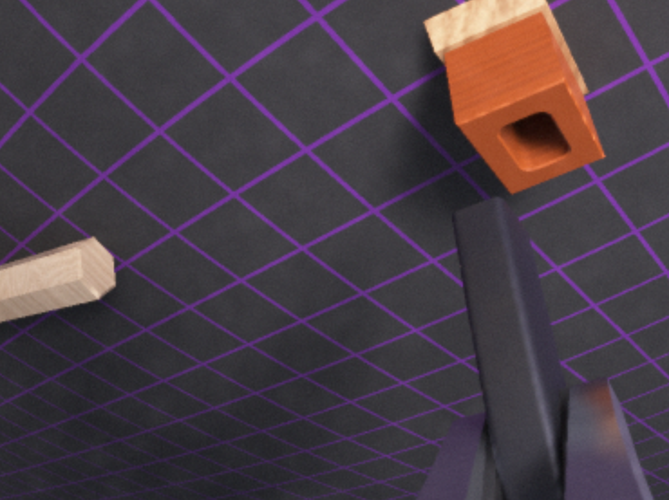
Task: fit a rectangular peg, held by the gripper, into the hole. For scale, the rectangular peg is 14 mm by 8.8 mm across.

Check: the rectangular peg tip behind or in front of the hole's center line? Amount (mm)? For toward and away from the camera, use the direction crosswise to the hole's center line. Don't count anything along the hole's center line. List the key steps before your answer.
Leading end at (491, 225), hole at (535, 143)
Gap along the axis ≈ 25.7 mm
Pushed straight in, it lands at (468, 109)
Its miss has a component of 47.2 px toward the viewer
Scale that way ≈ 3.38 px/mm
Offset = 47.2 / 3.38 = 14.0 mm
=> in front, 14.0 mm
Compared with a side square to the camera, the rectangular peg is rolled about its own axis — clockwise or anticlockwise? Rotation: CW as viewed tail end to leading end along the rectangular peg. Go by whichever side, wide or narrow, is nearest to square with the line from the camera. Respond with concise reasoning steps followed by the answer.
Across its leading end, its midline runs from (466, 234) to (516, 216)
Square to the camera, that would run from (464, 230) to (518, 220)
So it's rolled about 16° anticlockwise
=> anticlockwise
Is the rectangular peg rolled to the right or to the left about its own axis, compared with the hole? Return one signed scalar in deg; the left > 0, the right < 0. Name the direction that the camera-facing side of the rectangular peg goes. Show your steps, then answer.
Across its leading end, its midline runs from (466, 234) to (516, 216)
Matched to the hole, that would run from (467, 234) to (516, 215)
So it's rolled about 2° to the right
=> -2
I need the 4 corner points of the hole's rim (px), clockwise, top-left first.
(495, 131), (546, 109), (572, 154), (525, 172)
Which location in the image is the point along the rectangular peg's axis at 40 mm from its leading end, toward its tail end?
(544, 469)
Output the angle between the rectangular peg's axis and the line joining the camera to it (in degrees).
57 degrees
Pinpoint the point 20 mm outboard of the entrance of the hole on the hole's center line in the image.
(557, 225)
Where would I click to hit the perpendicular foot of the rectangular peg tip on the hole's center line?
(564, 251)
